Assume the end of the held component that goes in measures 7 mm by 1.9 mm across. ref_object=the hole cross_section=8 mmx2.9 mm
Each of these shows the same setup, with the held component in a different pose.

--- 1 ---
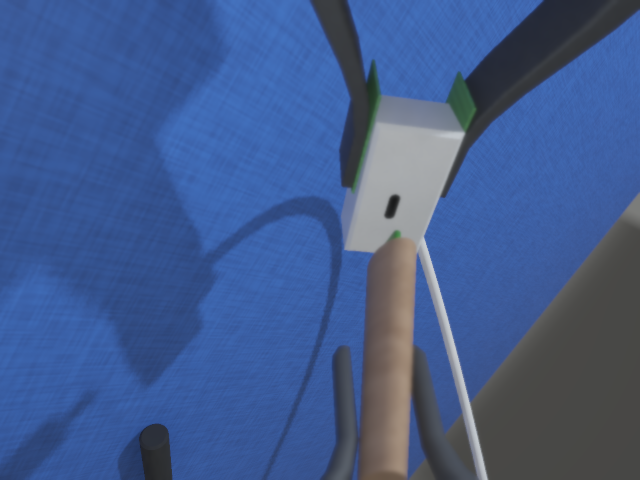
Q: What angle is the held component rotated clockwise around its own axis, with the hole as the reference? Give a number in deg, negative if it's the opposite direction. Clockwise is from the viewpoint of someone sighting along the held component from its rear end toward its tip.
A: +14
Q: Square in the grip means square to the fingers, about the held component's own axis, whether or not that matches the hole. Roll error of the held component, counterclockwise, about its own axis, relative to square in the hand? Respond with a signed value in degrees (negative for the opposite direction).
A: -21
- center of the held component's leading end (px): (392, 239)

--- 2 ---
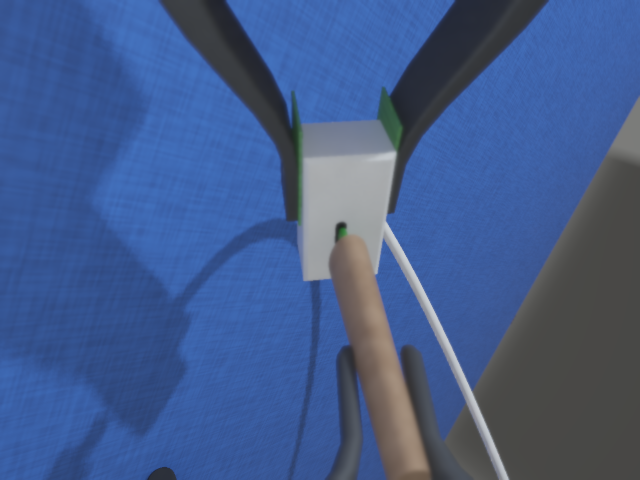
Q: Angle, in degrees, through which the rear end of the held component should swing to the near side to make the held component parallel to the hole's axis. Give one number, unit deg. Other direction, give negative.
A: 0
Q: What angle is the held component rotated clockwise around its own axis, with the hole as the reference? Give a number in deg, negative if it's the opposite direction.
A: 0
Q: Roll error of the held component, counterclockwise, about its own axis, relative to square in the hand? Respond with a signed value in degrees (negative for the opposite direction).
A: 0
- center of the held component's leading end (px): (342, 238)

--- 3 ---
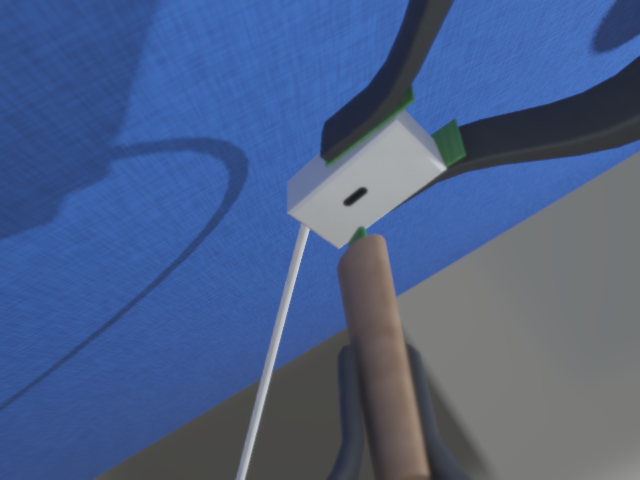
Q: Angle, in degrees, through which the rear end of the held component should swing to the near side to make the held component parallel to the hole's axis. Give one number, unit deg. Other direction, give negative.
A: +2
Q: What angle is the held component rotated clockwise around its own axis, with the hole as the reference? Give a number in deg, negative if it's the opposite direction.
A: -20
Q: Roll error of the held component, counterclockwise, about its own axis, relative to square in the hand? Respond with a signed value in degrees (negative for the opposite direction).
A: -24
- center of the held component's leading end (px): (356, 235)

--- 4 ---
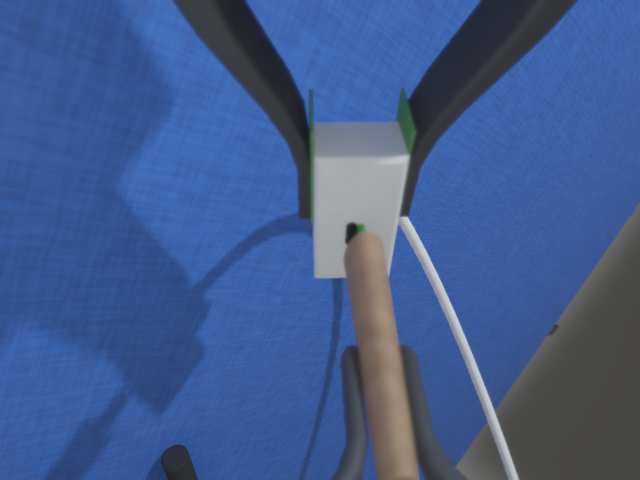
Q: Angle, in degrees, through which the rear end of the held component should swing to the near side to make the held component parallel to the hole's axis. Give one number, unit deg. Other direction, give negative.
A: +2
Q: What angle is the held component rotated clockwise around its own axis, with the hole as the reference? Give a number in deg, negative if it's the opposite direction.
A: +1
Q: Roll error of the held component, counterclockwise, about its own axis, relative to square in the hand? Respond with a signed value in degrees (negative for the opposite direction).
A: 0
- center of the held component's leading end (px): (360, 233)

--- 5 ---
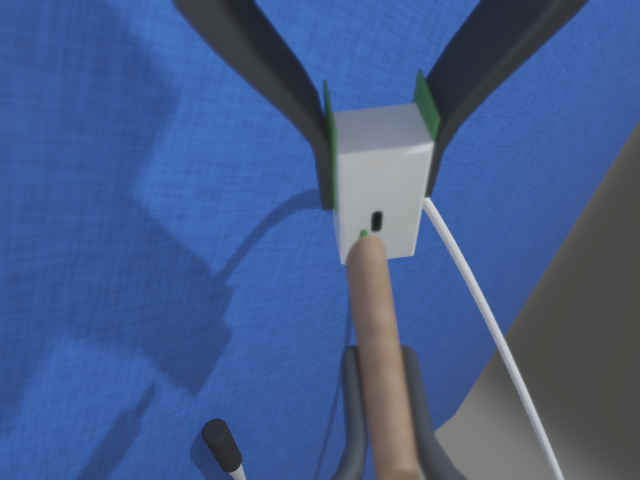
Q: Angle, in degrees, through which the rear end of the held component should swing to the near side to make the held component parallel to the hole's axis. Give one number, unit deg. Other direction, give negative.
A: -9
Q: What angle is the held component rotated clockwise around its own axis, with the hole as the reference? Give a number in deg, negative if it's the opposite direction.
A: +9
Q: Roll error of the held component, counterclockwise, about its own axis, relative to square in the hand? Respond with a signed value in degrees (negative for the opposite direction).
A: -4
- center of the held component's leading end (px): (362, 239)
